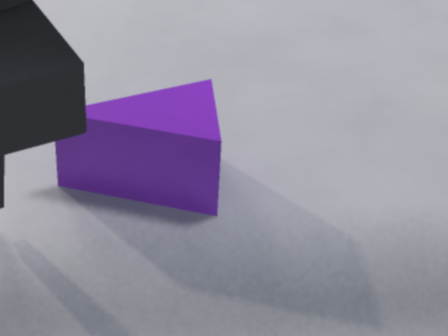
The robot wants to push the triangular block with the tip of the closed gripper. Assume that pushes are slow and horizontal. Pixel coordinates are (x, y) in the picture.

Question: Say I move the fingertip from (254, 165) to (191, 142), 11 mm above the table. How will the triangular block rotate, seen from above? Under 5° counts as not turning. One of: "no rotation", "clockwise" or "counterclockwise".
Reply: counterclockwise
